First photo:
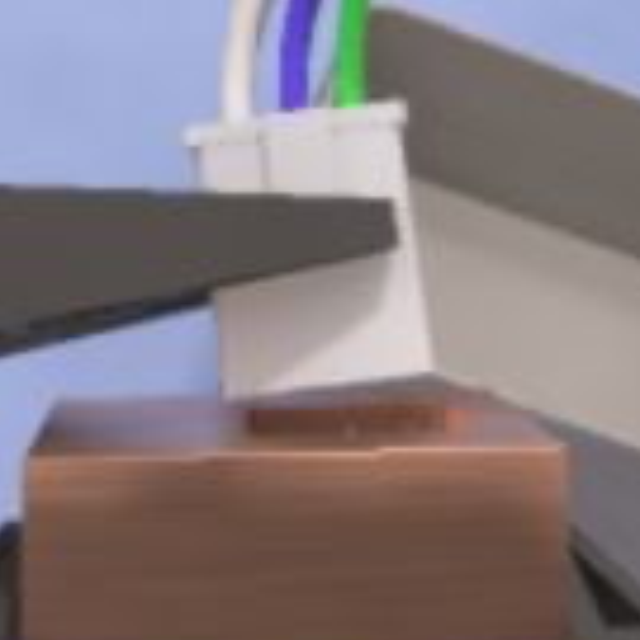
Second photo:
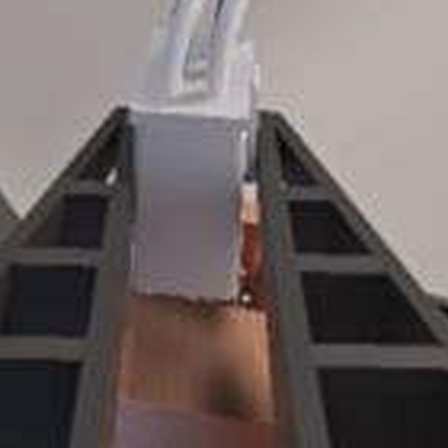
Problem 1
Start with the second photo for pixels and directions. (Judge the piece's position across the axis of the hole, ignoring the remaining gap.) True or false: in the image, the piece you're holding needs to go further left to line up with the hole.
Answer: False

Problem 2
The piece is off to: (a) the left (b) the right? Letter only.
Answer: a

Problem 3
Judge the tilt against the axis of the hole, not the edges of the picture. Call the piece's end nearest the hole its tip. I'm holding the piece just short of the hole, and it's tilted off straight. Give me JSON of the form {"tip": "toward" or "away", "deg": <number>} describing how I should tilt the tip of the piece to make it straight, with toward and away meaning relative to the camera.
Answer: {"tip": "toward", "deg": 7.1}

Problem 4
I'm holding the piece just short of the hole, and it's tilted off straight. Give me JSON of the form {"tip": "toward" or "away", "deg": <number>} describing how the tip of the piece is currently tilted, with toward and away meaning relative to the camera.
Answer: {"tip": "away", "deg": 7.1}

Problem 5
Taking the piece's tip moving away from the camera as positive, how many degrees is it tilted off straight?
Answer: 7.1°

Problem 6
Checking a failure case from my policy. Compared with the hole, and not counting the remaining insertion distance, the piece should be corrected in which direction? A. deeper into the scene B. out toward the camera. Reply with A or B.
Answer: A

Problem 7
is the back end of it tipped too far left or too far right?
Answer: left

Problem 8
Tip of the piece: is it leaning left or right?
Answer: Right.

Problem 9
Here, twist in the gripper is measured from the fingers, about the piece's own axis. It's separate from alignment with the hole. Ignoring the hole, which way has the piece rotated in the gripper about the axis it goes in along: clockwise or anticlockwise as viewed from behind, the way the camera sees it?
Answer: clockwise

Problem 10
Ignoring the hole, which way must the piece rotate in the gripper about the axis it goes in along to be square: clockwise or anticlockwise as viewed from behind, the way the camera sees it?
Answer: anticlockwise

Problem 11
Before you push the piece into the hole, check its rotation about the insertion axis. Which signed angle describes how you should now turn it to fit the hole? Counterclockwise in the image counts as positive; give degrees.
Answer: +4.9°

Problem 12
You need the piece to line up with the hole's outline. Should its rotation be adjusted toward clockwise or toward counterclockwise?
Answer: It should be adjusted toward counterclockwise.

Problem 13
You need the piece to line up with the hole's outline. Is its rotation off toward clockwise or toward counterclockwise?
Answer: It's off toward clockwise.
